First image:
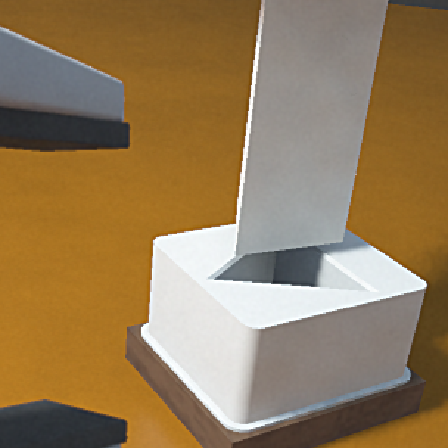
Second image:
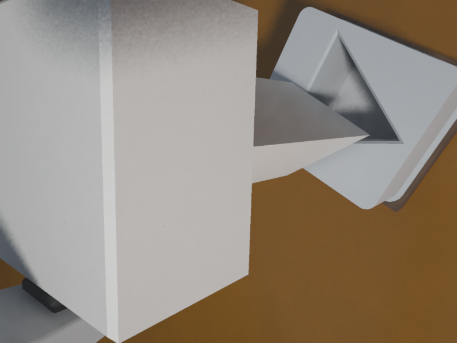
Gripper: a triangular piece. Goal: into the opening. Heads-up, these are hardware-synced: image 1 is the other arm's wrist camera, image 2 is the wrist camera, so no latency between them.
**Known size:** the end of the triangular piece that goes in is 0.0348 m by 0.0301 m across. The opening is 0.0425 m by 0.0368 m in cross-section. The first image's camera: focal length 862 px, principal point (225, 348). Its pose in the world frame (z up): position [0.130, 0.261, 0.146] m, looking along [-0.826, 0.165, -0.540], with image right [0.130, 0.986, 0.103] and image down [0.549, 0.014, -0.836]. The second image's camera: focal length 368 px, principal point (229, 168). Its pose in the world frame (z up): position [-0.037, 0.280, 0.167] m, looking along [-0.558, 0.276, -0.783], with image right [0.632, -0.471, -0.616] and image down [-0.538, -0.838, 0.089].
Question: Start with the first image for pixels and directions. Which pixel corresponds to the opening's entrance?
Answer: (288, 262)

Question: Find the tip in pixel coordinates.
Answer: (271, 234)

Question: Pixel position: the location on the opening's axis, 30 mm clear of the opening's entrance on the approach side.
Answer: (305, 157)

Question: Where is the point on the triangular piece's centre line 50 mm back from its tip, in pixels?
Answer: (297, 49)

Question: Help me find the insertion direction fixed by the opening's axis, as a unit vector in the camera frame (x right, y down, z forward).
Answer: [-0.10, 0.84, 0.54]

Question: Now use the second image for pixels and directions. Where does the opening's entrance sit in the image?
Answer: (335, 105)

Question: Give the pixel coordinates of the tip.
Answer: (313, 131)

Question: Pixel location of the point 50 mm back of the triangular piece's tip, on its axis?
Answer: (222, 136)

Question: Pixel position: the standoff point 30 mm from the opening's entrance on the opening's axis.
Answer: (295, 101)

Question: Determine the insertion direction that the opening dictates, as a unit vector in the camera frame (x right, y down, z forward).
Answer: [0.62, -0.09, 0.78]

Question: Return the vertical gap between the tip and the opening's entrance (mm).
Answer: 3 mm

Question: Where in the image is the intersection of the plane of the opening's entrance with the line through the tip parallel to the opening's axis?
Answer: (317, 131)

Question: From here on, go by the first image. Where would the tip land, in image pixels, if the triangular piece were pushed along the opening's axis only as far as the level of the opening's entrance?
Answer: (270, 244)

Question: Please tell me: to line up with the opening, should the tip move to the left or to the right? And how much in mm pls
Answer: Right, 6 mm

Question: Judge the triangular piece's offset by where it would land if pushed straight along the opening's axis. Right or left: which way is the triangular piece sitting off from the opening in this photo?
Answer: left

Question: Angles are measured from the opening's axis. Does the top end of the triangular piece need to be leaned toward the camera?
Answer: Yes

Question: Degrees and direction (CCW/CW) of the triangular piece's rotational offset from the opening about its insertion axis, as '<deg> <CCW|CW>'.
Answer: 26 CCW

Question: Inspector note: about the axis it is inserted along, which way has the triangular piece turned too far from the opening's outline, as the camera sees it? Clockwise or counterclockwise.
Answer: counterclockwise

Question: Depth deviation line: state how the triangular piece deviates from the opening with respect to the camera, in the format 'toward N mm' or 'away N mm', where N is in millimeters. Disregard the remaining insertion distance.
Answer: away 10 mm

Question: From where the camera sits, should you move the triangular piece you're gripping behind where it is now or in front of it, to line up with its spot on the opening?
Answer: In front

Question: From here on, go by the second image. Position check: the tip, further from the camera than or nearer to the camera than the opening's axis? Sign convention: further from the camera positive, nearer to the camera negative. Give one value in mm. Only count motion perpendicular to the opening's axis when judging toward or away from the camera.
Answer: 6

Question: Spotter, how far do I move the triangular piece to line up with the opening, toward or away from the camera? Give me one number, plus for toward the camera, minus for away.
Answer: +6 mm

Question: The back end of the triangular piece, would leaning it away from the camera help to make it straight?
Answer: No
